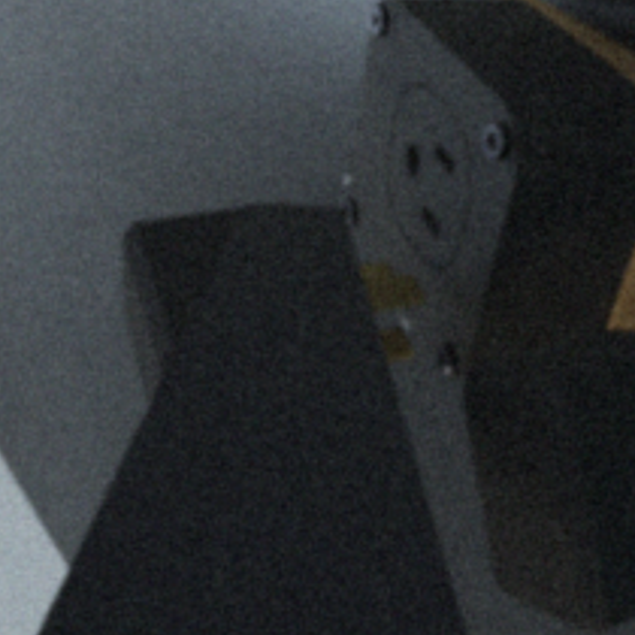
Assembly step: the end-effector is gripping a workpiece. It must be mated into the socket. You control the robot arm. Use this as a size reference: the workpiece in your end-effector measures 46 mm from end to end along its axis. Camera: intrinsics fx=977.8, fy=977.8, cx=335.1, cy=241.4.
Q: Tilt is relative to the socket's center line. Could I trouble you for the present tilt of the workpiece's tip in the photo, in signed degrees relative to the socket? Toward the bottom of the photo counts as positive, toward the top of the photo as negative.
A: -3°
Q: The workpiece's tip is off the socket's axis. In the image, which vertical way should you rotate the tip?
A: Down
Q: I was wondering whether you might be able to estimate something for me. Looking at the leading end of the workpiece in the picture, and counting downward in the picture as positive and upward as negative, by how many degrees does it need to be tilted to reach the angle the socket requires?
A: +3°
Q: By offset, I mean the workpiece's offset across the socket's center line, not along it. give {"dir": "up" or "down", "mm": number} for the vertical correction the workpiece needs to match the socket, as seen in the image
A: {"dir": "up", "mm": 21}
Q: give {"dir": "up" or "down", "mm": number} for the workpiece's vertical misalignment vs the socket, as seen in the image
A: {"dir": "down", "mm": 21}
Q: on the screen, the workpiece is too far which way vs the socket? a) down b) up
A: a
